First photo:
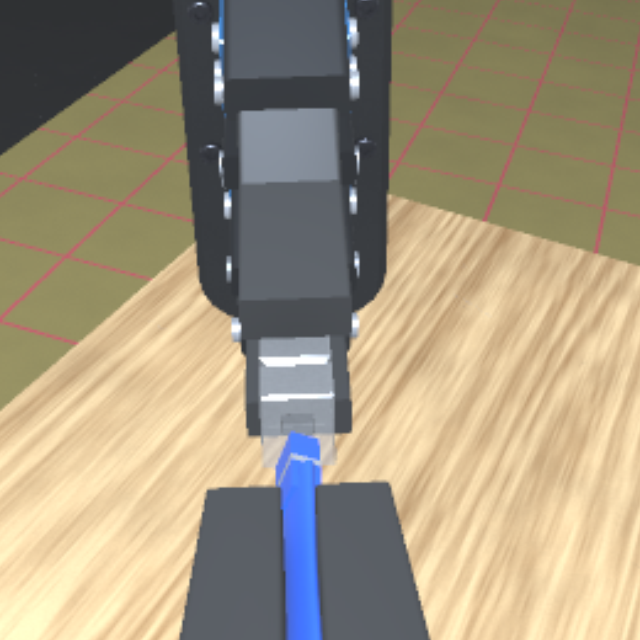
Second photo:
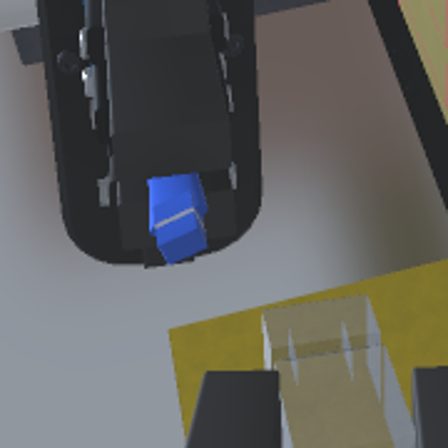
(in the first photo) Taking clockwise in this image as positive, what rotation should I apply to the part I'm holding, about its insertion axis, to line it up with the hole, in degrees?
-21°
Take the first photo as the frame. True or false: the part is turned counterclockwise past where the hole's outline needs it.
False
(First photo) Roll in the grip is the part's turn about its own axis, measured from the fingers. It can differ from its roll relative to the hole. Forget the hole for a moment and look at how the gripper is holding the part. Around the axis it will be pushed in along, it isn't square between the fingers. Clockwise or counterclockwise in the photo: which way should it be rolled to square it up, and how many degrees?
counterclockwise, 21 degrees
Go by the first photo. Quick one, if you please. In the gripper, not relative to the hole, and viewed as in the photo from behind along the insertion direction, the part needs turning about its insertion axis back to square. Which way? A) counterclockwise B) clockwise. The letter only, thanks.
A
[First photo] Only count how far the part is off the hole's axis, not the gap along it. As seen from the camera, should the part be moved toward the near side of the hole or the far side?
far
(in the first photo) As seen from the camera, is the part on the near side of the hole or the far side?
near
